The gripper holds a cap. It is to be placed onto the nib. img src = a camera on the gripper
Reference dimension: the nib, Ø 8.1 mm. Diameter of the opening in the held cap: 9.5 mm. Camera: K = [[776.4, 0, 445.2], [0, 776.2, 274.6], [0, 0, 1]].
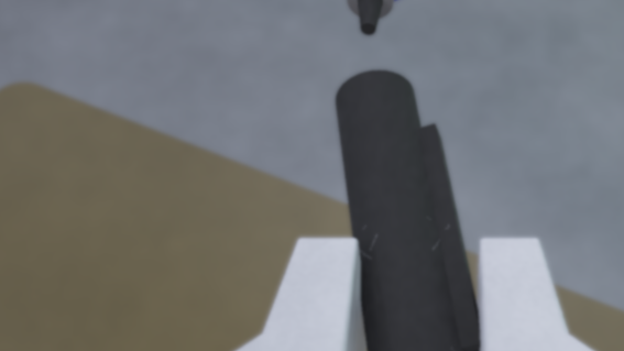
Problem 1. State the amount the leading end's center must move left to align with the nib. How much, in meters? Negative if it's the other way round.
0.0017

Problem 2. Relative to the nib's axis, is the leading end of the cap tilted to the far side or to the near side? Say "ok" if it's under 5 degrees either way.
ok

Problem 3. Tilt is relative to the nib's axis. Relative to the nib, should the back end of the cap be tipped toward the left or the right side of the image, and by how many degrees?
Toward the left side, 9 degrees

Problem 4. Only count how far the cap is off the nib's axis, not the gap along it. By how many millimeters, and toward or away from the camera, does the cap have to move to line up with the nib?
0.9 mm toward the camera.

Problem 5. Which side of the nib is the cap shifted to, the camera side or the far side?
The far side, 0.9 mm.

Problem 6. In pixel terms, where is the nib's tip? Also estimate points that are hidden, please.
[368, 29]

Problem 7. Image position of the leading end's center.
[375, 97]

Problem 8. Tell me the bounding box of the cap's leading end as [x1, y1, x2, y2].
[334, 68, 414, 125]

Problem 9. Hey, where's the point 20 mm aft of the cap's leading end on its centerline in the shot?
[393, 209]

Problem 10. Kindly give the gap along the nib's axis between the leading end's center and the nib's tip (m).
0.0129

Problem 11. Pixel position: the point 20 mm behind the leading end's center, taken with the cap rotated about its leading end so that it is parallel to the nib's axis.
[368, 211]

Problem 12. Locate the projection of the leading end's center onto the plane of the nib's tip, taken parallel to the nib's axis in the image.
[378, 34]

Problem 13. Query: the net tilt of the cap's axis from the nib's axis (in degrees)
10
